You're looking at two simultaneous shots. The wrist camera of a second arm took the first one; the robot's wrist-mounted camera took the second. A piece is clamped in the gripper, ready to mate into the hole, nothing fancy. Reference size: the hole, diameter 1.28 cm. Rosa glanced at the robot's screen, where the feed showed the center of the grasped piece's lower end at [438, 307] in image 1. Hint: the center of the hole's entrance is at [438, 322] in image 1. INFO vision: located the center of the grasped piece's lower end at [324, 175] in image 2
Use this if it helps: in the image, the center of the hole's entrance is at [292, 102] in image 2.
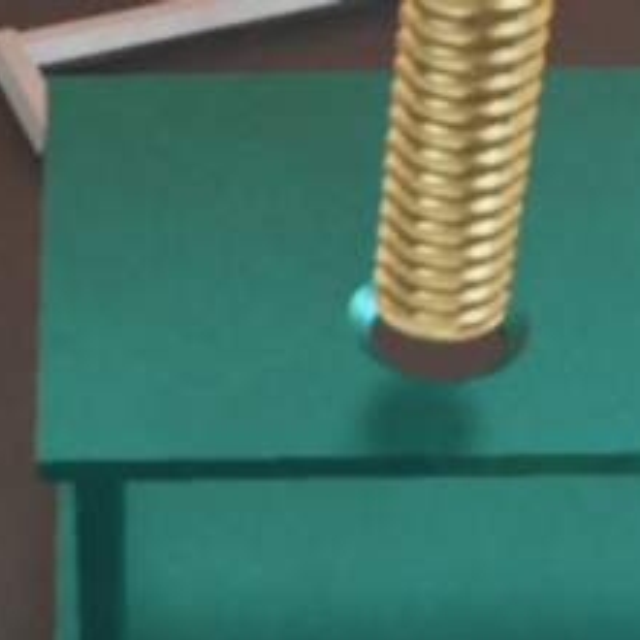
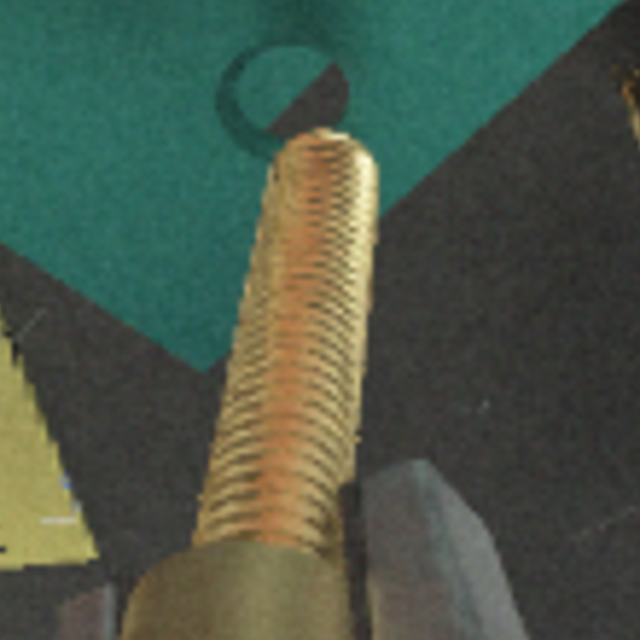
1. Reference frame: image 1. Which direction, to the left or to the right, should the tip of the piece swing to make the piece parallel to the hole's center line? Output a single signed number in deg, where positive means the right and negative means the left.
-1
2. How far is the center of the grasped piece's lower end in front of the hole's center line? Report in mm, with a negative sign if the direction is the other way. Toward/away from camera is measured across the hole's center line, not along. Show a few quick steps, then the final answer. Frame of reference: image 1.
Image 1: tip at [438, 307], hole at [438, 322]
Image 2: tip at [324, 175], hole at [292, 102]
Let g be the gap along the axis, d the offset away from image 1's camera, and s the offset to the right in image 1
s ≈ -0.3 mm
In image 1 it looks 1.3 mm out along the axis: 0.77 g + 0.64 d = 1.3
In image 2 it looks 7.9 mm out along the axis: 0.51 g - 0.68 d - 0.53 s = 7.9
Solving: g = 6.9 mm, d = -6.2 mm
Answer: 6.2
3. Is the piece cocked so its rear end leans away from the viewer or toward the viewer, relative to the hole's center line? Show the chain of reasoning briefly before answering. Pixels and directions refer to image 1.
Tip at [438, 307]
20 mm back along its center line: [463, 100]
If it were straight, that would be at [466, 114]
The difference has a component of 15.5 px away from the viewer
At about 7.21 px/mm, that's 15.5 / 7.21 = 2.1 mm
Its rear end leans asin(2.1 / 20) = 6° that way, so its tip points toward the viewer
Answer: away
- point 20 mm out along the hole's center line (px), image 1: [466, 141]
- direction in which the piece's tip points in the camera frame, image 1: [0.01, 0.71, 0.70]
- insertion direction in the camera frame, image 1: [0.02, 0.63, 0.78]
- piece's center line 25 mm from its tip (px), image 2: [305, 306]
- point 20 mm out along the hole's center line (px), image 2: [290, 205]
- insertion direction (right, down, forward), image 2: [0.07, -0.65, 0.76]
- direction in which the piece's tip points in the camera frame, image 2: [0.16, -0.59, 0.79]
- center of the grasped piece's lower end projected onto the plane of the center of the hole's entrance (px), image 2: [324, 142]
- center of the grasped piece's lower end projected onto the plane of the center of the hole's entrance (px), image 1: [429, 365]
